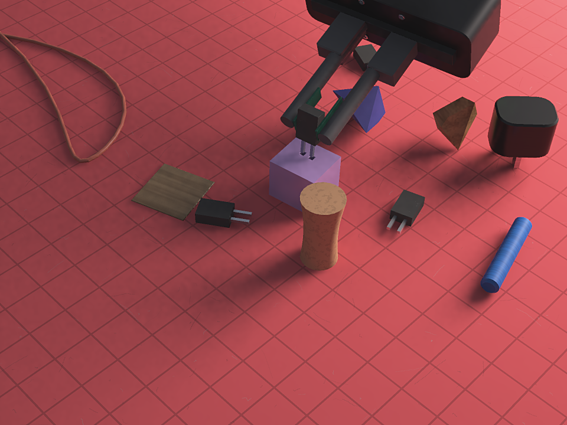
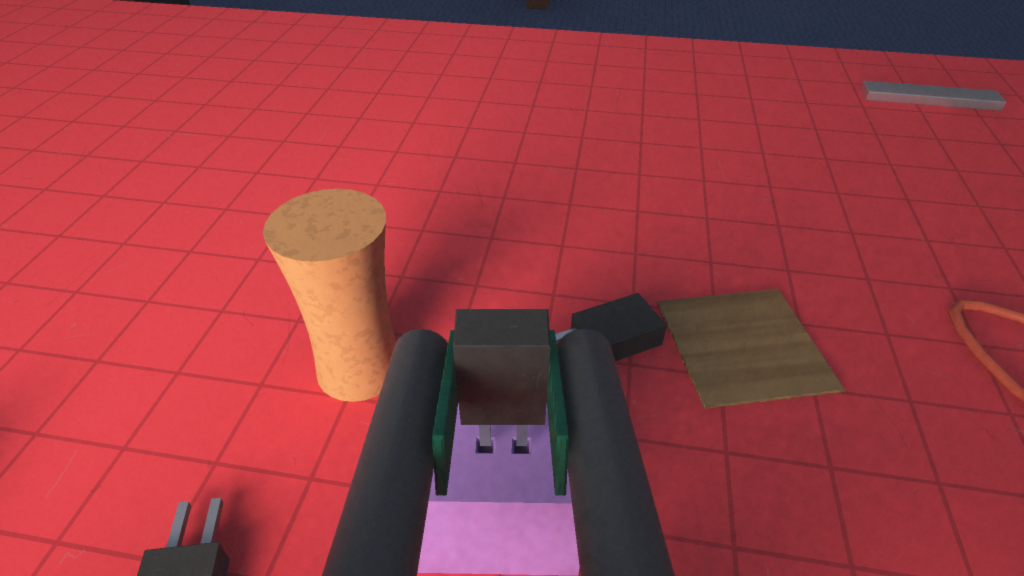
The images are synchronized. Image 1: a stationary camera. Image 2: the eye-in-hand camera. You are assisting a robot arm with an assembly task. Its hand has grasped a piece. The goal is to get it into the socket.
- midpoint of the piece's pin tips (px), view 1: x=307, y=153
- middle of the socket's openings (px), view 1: x=307, y=155
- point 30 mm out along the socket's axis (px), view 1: x=308, y=123
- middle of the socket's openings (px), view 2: x=503, y=445
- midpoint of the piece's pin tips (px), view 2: x=503, y=441
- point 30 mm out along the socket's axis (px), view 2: x=502, y=355
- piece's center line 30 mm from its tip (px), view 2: x=502, y=358
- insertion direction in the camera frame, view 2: [0.00, 0.74, 0.67]
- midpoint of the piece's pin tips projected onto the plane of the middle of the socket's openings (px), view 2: x=503, y=445
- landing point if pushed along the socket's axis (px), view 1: x=307, y=155
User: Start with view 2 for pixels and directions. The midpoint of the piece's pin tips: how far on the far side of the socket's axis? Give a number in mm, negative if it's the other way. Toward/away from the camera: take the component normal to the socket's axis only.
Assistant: 0.0
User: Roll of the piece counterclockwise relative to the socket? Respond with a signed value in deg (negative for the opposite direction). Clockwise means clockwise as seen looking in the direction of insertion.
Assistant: +1
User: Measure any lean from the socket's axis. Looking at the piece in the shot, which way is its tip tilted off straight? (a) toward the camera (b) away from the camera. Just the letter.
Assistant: b
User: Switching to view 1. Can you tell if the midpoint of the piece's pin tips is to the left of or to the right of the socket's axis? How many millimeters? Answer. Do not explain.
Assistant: 0.0 mm
